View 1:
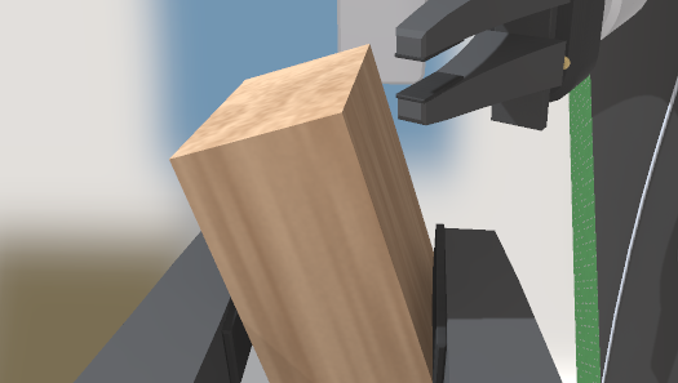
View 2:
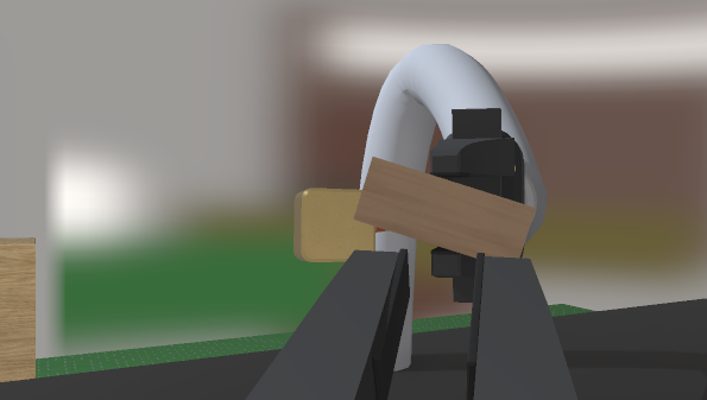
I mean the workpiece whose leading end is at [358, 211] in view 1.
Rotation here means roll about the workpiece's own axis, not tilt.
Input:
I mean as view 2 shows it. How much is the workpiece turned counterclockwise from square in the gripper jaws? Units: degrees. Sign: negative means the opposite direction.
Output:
-18
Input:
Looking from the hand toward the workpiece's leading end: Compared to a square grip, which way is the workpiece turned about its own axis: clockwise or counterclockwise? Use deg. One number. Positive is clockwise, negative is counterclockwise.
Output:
-18
